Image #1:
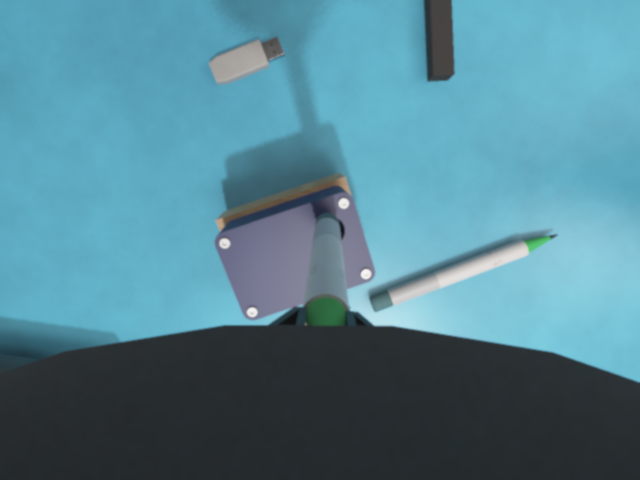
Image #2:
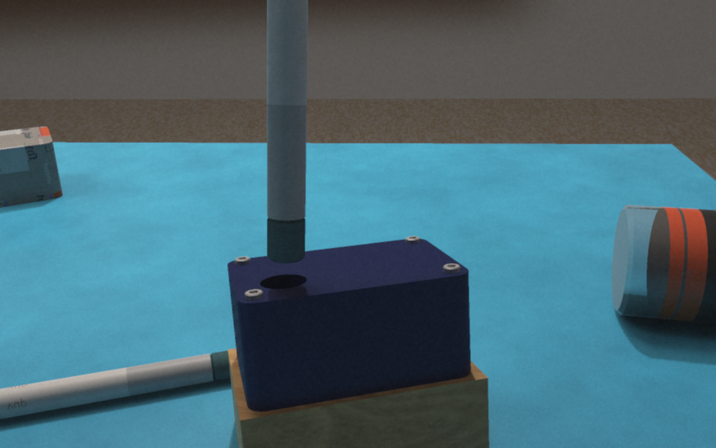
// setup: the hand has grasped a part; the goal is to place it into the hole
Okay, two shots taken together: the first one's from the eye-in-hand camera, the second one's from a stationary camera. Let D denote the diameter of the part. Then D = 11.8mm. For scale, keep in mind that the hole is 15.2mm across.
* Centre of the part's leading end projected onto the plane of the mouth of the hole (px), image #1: (325, 220)
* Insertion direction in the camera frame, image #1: [-0.08, -0.24, 0.97]
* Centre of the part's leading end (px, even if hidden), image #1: (327, 224)
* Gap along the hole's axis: 9.1 mm
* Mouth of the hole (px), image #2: (283, 281)
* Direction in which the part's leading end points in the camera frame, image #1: [0.01, -0.24, 0.97]

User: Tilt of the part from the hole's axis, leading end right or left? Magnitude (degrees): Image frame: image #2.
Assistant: 5 degrees left

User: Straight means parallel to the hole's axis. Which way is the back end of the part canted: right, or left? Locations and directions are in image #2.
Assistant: It's canted right.
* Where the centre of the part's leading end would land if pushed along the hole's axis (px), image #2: (288, 286)
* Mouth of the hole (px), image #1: (330, 231)

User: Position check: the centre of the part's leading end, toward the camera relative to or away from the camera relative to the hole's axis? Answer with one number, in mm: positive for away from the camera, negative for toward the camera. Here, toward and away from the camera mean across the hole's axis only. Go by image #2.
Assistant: -5.9
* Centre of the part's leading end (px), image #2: (286, 258)
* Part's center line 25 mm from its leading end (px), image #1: (327, 235)
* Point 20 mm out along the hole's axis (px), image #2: (278, 221)
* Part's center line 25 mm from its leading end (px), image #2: (286, 180)

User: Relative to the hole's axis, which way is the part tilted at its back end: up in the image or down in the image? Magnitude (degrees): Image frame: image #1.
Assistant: 0 degrees

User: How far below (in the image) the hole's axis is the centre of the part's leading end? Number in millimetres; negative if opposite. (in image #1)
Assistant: -5.5
